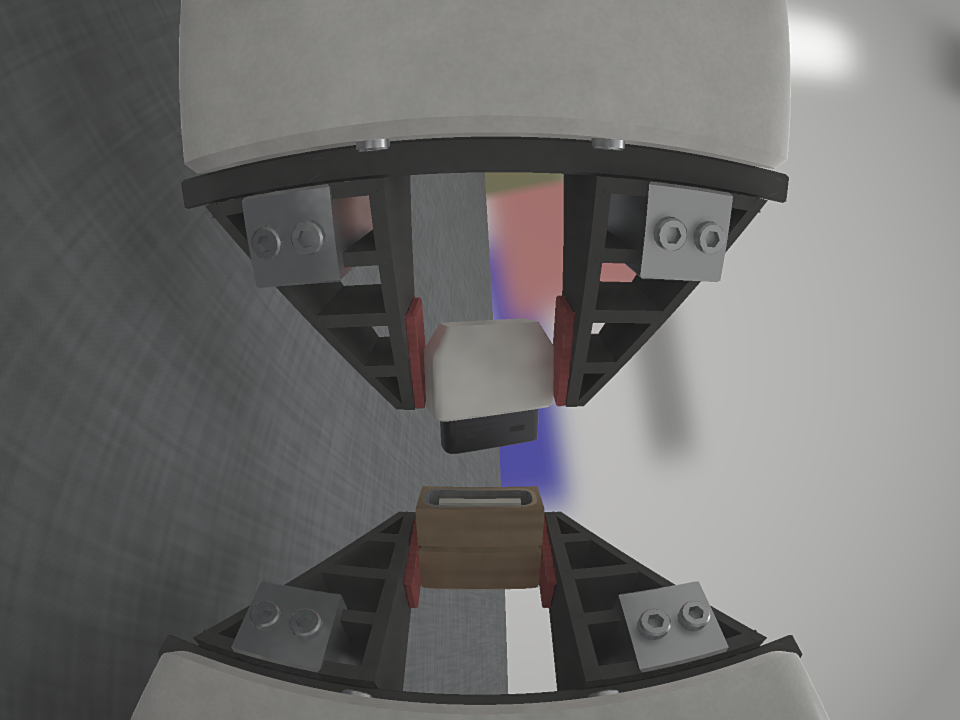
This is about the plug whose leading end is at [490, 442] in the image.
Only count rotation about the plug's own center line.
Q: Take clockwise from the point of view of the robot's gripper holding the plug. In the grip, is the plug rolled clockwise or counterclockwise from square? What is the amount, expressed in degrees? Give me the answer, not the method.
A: Counterclockwise, 20 deg
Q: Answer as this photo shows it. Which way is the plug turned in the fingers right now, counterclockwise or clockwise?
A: Counterclockwise
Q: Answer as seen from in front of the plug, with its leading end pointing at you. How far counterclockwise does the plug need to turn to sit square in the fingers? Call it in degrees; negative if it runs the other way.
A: 20
